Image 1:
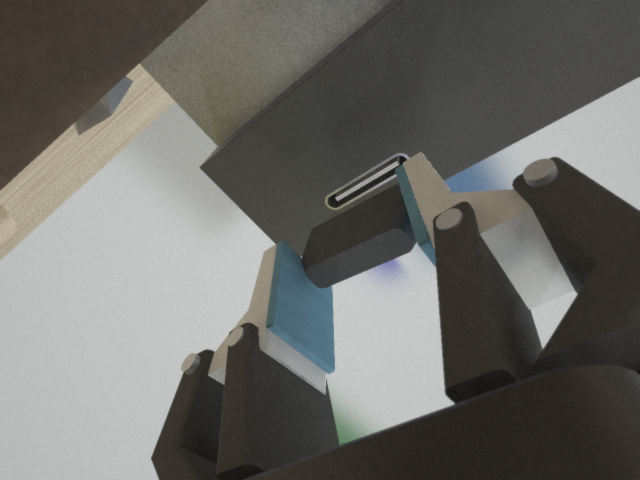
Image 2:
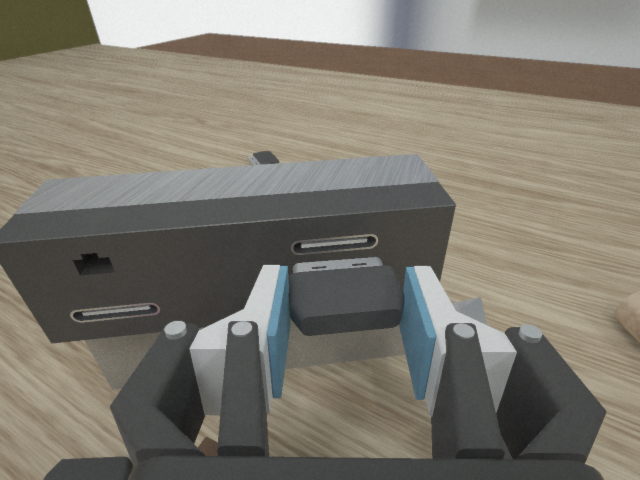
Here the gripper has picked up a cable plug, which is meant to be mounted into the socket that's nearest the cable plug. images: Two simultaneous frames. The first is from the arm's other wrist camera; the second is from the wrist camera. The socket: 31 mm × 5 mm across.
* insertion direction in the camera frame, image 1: [0.16, -0.61, 0.77]
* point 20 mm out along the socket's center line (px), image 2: [344, 280]
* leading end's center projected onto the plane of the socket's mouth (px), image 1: [369, 182]
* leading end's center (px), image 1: [365, 203]
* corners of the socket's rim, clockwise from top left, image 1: [325, 199], [401, 153], [410, 165], [334, 209]
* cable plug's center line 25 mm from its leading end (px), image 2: [351, 319]
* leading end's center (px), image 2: [337, 265]
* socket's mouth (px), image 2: [335, 244]
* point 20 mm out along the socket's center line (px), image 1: [359, 218]
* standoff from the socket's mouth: 12.5 mm
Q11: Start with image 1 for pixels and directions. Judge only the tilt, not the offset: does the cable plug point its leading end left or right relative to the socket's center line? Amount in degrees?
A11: 0°
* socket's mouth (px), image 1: [365, 183]
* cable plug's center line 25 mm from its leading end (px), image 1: [356, 257]
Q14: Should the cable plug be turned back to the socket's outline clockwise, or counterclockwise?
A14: counterclockwise
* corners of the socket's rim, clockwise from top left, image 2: [293, 242], [375, 235], [374, 246], [294, 253]
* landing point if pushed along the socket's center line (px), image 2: [332, 243]
